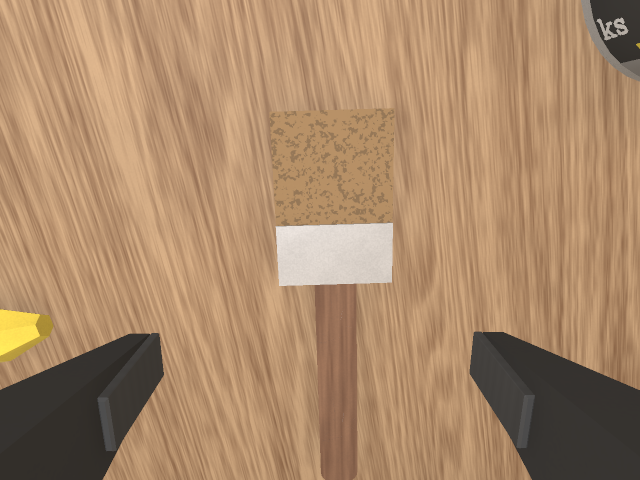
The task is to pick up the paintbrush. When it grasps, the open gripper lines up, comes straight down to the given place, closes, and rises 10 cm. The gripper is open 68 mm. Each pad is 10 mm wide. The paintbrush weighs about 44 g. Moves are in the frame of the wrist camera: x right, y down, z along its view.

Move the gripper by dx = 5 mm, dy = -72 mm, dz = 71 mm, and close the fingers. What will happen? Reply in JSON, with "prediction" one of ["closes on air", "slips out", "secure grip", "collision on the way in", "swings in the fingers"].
{"prediction": "secure grip"}
